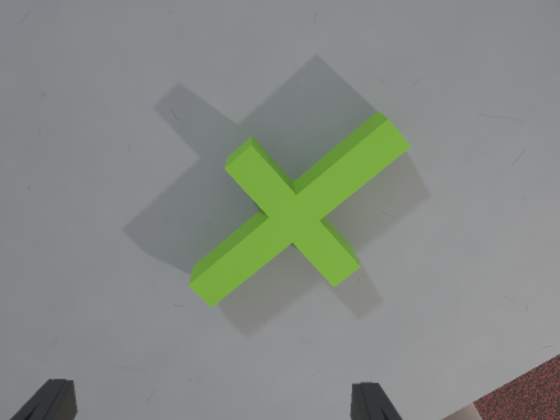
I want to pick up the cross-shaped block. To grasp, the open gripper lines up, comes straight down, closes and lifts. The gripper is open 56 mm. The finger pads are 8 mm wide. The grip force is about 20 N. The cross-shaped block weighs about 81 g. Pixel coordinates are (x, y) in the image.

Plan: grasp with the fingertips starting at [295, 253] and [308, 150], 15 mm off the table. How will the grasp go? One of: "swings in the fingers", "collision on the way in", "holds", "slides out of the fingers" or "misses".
holds
